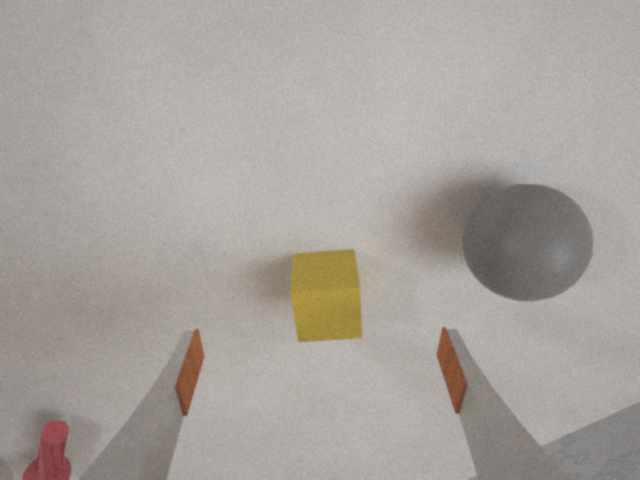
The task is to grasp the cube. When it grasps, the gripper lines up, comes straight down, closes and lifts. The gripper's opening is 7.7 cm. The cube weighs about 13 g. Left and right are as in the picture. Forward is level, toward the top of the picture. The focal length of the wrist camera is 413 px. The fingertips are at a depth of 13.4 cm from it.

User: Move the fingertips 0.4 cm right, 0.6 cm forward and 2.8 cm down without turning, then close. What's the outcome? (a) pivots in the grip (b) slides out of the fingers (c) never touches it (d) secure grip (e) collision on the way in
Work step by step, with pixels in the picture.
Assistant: Open fingertips: [228, 275] and [433, 274]
Their height above the table: 1.3 cm
Way in: clear.
The fingers overlap it by 1.2 cm from their tips.
Width at the pads: 2.4 cm
Once gripped, the pads press on it head-on.
Weight: about 13 g
Center of mass: [326, 294], 1.0 cm horizontally from the middle of where it's gripped
The pads can hold that.
Answer: d
